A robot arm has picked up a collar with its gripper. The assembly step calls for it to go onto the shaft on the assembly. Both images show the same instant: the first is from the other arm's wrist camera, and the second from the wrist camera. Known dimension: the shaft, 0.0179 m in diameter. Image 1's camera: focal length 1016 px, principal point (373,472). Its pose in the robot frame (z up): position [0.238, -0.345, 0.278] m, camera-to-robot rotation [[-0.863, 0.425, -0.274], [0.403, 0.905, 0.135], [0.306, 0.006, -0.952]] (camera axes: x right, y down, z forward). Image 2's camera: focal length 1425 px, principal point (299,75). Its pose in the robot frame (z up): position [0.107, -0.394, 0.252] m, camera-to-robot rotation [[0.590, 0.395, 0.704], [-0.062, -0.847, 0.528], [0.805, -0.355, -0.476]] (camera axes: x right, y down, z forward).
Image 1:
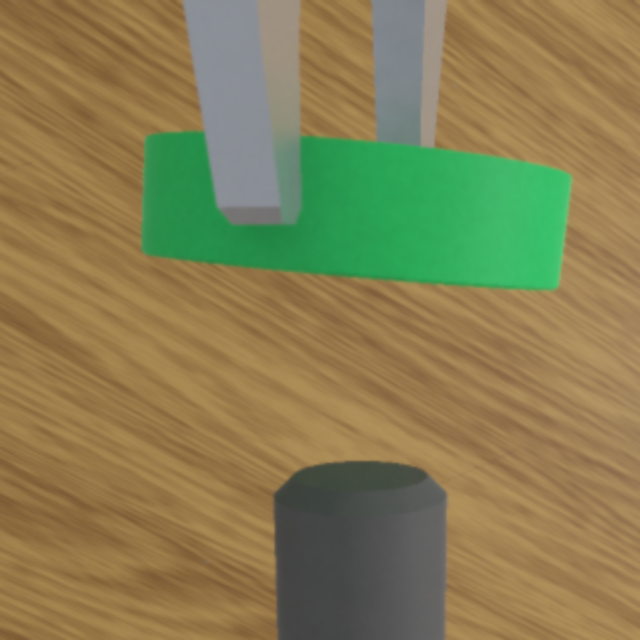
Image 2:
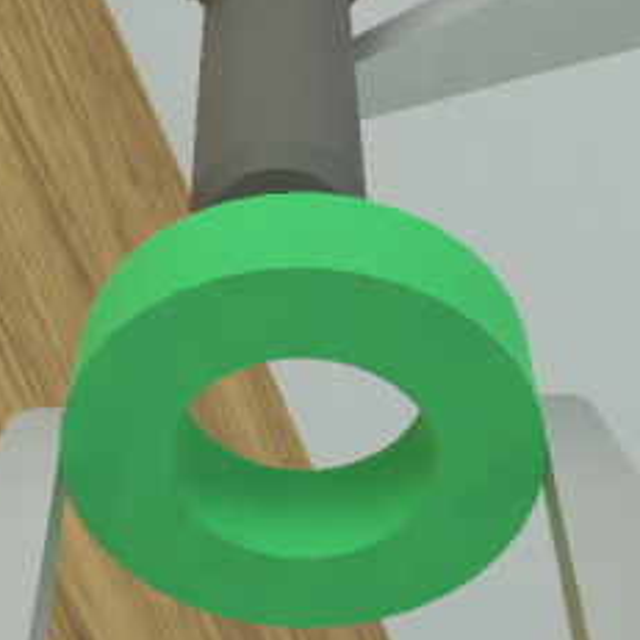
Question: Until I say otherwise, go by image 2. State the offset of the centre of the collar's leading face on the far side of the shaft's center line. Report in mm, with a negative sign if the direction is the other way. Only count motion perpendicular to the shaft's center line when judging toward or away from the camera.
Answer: 0.1

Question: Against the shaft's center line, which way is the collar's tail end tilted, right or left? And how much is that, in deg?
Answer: 2° left

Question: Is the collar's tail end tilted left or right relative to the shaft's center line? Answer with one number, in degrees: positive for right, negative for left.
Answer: -2

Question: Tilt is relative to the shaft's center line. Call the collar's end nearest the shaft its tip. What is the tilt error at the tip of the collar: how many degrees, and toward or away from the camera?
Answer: 5° away from the camera

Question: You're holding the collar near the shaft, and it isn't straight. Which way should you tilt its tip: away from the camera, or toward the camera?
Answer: toward

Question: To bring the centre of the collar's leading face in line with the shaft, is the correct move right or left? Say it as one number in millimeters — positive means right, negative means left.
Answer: -2.1

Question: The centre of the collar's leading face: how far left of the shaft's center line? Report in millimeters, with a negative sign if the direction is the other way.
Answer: -2.1
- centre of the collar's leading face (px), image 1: (351,270)
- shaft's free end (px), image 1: (360,475)
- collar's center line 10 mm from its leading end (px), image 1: (359,162)
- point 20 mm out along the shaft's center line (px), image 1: (358,276)
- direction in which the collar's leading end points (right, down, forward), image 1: [-0.09, 0.97, 0.22]
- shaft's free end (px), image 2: (278,223)
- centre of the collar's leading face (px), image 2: (303,378)
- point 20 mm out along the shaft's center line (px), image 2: (279,372)
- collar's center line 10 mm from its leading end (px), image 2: (302,461)
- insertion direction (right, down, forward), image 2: [-0.02, -0.56, 0.83]
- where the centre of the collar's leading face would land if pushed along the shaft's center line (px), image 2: (299,224)
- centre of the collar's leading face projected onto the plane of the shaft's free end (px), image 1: (353,479)

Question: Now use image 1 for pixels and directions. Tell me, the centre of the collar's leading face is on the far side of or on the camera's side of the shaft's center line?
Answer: camera's side

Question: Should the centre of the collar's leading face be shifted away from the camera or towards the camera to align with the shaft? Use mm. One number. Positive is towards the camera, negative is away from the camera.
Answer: -2.0
